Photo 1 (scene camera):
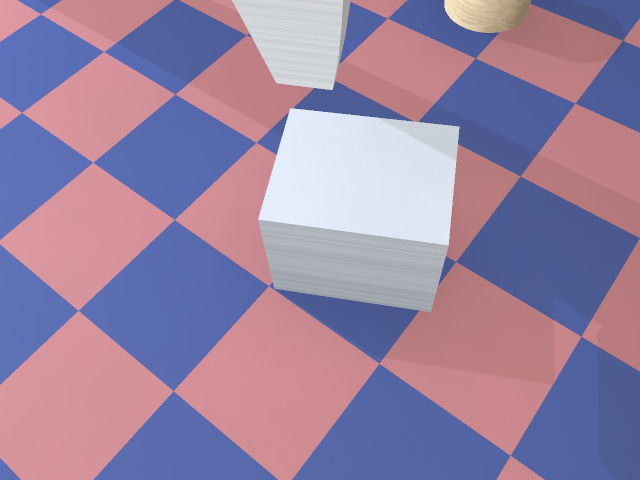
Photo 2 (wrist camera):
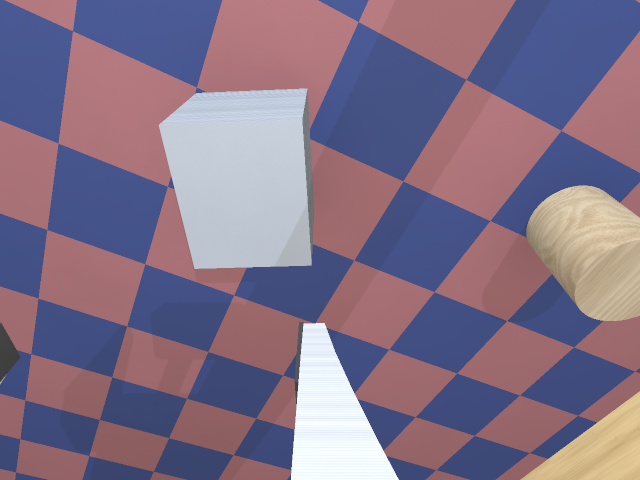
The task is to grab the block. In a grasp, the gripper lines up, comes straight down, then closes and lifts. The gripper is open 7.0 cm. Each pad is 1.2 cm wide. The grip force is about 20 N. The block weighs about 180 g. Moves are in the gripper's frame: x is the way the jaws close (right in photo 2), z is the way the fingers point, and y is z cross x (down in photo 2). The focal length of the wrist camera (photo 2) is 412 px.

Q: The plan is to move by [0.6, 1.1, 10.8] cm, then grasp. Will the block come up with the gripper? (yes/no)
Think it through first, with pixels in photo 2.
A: Open fingertips: [179, 191] and [325, 190]
Their height above the table: 3.1 cm
Way in: clear.
The fingers overlap it by 2.3 cm from their tips.
Width at the pads: 5.4 cm
Once gripped, the pads press on it head-on.
Weight: about 180 g
Center of mass: [252, 176], 0.6 cm horizontally from the middle of where it's gripped
The pads can hold that.
Answer: yes

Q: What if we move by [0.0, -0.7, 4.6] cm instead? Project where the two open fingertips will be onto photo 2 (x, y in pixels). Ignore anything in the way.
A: [95, 221] and [307, 219]

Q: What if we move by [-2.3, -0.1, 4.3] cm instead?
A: [25, 243] and [236, 242]
